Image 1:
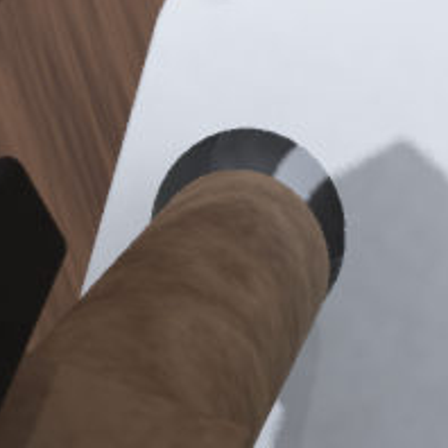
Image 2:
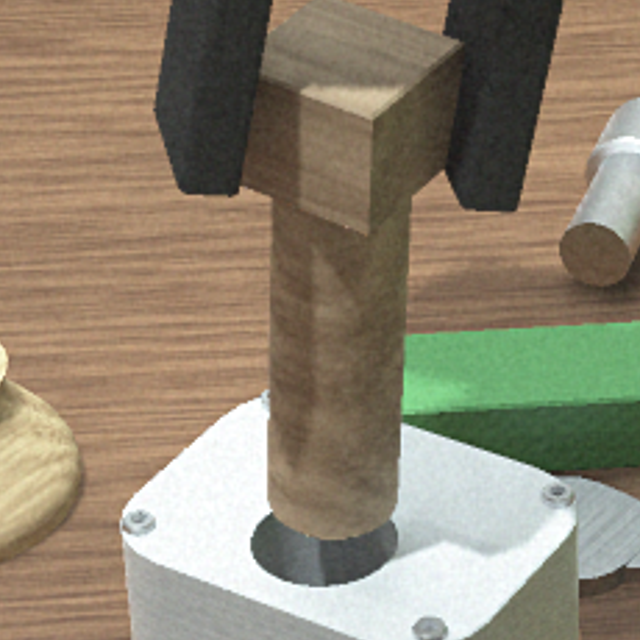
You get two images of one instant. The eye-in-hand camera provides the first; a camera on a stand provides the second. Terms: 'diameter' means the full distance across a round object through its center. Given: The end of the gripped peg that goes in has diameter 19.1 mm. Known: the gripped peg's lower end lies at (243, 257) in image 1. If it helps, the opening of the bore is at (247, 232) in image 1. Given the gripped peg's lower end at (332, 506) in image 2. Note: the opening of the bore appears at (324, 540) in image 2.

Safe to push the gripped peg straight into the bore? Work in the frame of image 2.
Not yet. Tilt the gripped peg's tail end 4 degrees left and 3 degrees to the far side, pivoting on its tip. Shift the gripped peg 1.4 mm left. Then push it straight in.
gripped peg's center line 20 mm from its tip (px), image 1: (195, 328)
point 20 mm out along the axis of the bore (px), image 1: (207, 278)
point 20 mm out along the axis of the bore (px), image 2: (317, 428)
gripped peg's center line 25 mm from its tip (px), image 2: (336, 369)
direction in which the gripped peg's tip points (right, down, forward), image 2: [-0.02, 0.84, 0.55]
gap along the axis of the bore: 5.9 mm
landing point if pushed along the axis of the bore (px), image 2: (333, 538)
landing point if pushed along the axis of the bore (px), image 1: (253, 244)

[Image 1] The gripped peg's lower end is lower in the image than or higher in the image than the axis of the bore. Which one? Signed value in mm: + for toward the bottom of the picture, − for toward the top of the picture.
+1.3
